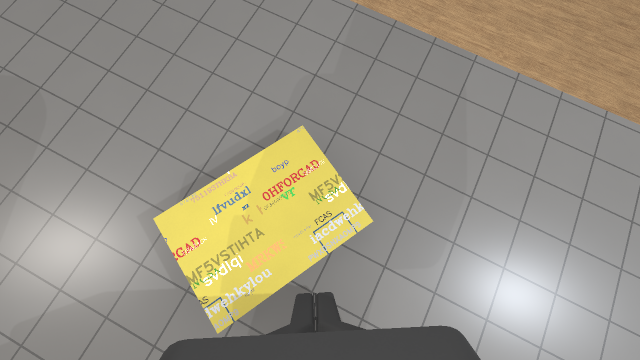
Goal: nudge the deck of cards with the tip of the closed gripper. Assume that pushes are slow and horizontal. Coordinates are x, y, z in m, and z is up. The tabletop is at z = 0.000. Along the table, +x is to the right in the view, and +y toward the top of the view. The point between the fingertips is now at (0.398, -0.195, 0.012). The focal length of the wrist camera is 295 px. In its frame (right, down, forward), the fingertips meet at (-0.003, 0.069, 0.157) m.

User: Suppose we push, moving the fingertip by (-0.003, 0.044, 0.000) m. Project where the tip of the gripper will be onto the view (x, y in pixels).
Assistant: (310, 226)

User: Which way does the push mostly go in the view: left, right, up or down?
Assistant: up

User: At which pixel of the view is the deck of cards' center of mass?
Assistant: (266, 222)

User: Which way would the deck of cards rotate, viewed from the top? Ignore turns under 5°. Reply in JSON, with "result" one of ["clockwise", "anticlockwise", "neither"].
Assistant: {"result": "anticlockwise"}
